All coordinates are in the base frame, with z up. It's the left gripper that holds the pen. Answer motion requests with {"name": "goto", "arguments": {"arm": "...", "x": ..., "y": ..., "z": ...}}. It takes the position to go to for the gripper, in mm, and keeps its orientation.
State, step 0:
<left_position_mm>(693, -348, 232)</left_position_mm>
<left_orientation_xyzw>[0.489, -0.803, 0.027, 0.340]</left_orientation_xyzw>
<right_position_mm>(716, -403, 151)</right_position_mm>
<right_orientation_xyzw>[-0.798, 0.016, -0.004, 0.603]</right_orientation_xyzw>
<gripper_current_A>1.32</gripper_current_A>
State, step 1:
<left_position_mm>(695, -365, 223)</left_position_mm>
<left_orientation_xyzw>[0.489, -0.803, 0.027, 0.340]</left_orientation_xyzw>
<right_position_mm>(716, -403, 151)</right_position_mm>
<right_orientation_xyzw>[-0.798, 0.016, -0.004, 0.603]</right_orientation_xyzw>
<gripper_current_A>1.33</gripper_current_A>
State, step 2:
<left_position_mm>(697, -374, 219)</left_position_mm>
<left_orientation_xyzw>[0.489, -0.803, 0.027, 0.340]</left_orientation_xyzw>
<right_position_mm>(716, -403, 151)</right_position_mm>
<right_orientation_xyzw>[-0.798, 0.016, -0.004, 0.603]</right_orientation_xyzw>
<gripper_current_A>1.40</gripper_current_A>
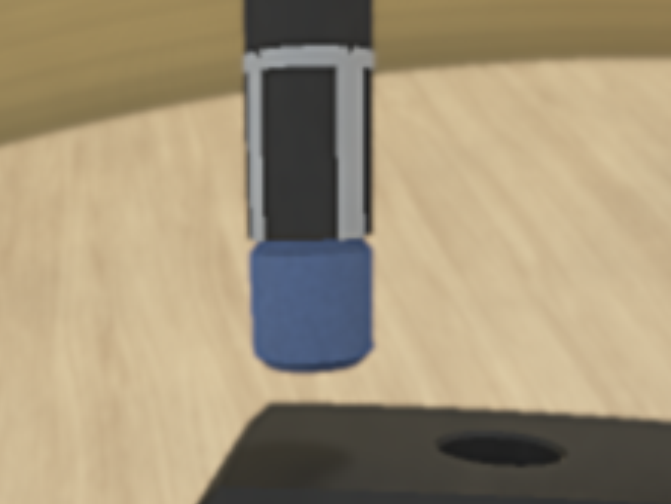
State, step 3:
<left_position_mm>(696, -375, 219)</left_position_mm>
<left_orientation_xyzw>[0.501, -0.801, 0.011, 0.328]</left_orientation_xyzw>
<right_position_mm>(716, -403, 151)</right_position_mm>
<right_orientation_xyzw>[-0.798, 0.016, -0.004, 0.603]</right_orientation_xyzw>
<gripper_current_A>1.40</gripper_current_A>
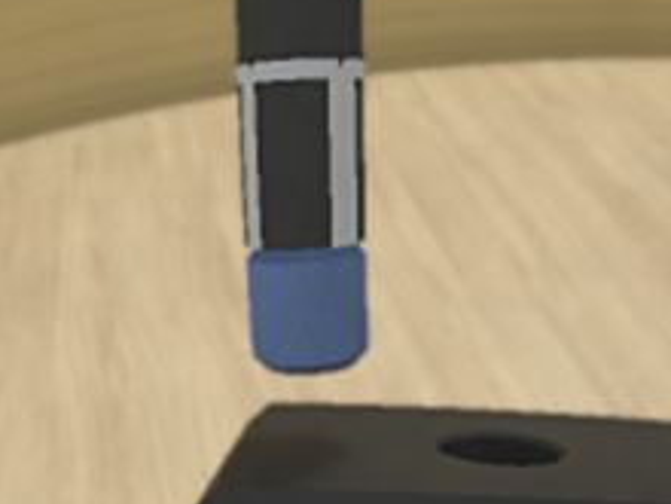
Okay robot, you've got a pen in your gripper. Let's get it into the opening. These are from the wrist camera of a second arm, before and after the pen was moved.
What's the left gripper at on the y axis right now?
-375 mm

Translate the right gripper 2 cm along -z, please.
{"name": "goto", "arguments": {"arm": "right", "x": 716, "y": -403, "z": 131}}

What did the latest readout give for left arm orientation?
[0.501, -0.801, 0.011, 0.328]
